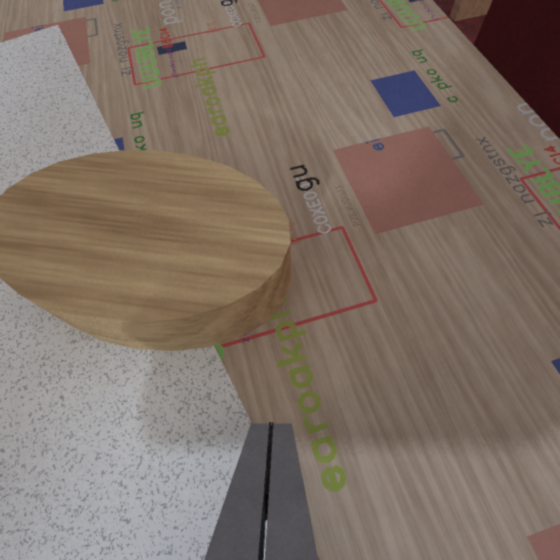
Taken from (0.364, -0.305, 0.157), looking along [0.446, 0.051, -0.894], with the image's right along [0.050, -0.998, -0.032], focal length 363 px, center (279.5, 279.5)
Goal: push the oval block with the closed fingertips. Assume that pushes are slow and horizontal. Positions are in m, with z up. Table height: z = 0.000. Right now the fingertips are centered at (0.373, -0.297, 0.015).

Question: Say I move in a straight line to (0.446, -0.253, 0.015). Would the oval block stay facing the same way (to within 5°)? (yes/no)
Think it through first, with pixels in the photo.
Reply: The push goes from (271, 433) to (184, 254).
In the photo, it goes mostly up.
The center of mass is at (149, 249). Projected to the push's height, it's at (152, 253).
The push's line passes right of the center of mass.
Pushing up, right of the center of mass, turns it counterclockwise.
Answer: no

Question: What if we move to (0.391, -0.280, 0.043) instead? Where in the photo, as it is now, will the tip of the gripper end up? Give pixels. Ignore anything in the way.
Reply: (218, 363)

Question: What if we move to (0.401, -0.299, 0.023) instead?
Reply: (281, 352)

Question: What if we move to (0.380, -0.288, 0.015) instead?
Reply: (248, 412)
